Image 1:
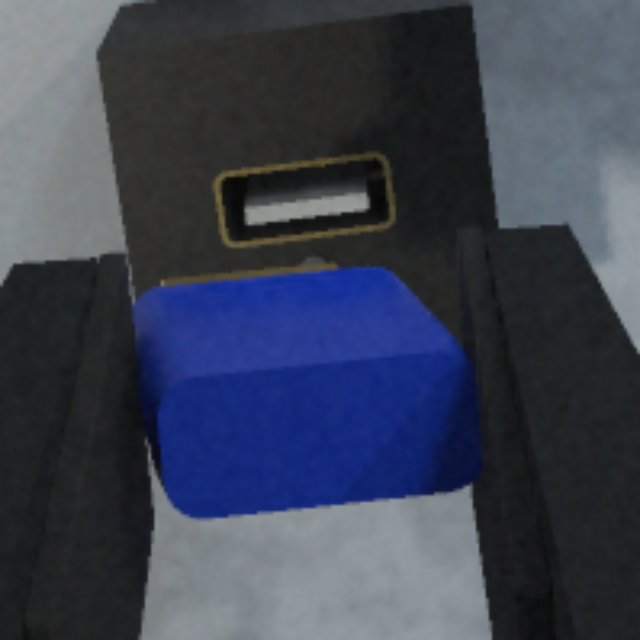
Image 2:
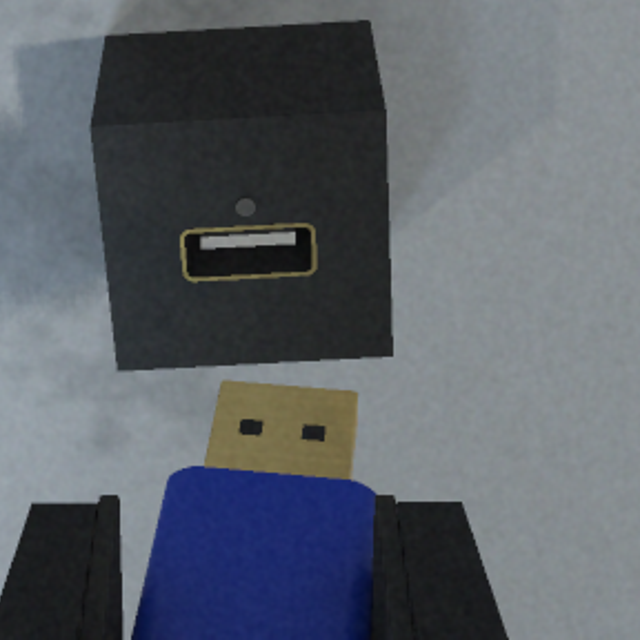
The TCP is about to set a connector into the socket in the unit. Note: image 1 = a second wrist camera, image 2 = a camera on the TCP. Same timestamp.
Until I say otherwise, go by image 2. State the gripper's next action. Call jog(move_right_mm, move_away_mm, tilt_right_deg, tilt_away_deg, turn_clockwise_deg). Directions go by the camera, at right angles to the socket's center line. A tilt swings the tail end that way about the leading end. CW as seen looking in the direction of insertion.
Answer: jog(-3.4, 0.3, 8, -6, -3)
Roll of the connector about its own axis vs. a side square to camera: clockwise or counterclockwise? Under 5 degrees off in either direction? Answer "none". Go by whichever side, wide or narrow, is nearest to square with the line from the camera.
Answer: Counterclockwise
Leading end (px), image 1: (251, 303)
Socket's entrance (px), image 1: (305, 200)
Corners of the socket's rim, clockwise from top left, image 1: (218, 178), (382, 156), (391, 222), (228, 243)
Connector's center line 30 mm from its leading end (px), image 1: (301, 395)
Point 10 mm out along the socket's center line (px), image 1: (303, 233)
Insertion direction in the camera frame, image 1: [0.01, -0.23, 0.97]
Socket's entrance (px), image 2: (248, 252)
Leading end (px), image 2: (289, 403)
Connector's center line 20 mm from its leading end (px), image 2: (261, 582)
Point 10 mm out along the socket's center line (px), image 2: (249, 307)
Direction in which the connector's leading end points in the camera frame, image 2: [0.13, -0.51, 0.85]
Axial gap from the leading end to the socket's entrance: 25.5 mm
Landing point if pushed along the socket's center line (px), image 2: (281, 248)
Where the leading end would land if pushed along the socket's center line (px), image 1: (262, 208)
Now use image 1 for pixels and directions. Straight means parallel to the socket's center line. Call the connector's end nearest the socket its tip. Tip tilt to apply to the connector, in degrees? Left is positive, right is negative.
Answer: -7.3°
